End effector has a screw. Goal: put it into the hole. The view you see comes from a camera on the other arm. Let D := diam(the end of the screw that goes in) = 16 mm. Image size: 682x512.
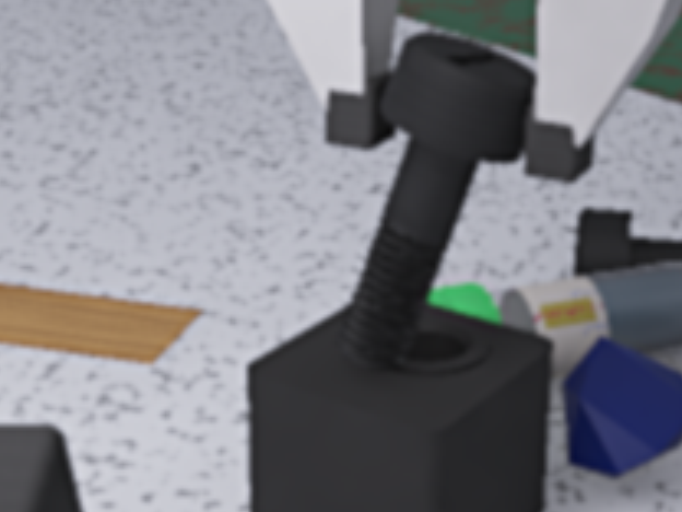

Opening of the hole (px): (427, 341)
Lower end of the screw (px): (370, 352)
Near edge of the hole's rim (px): (428, 358)
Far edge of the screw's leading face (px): (370, 337)
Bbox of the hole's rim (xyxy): [389, 324, 465, 358]
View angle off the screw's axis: 65 degrees
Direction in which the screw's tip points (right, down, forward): [-0.34, 0.89, 0.29]
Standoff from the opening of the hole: 0.24 cm
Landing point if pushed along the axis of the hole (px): (370, 362)
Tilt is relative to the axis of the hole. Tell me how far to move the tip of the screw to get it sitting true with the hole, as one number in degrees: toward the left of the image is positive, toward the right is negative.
-18°
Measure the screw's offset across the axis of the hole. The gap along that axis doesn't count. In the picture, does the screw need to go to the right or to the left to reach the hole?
It needs to go to the right.
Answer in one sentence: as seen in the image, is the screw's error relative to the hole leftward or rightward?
Its error is leftward.
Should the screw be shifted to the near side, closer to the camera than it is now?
No
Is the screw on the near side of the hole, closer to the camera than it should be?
Yes
